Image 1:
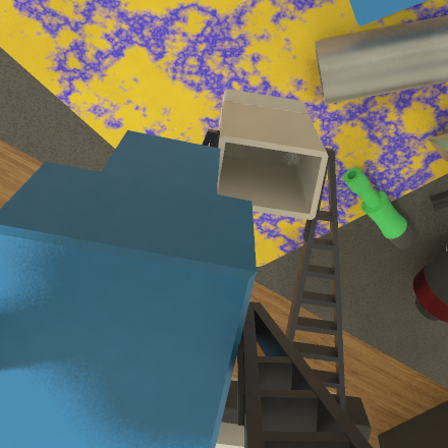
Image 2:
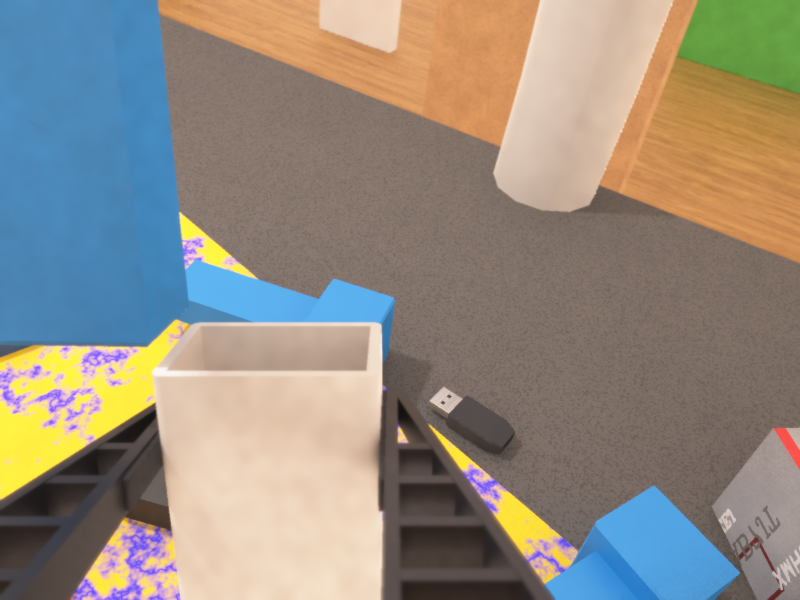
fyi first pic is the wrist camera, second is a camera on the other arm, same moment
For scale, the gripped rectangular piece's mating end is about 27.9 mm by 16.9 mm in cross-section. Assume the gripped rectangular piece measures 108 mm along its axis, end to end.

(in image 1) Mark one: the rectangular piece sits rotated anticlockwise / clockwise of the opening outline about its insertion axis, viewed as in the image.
clockwise
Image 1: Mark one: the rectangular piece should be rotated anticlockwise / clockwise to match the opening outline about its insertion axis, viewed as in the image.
anticlockwise
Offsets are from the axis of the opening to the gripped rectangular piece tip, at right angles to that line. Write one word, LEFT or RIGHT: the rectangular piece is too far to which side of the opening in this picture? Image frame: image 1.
LEFT
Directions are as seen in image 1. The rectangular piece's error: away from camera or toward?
Toward the camera.
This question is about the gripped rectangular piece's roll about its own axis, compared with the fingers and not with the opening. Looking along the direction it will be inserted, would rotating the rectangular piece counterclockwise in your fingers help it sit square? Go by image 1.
Yes
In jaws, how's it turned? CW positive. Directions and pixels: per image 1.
+10.3°
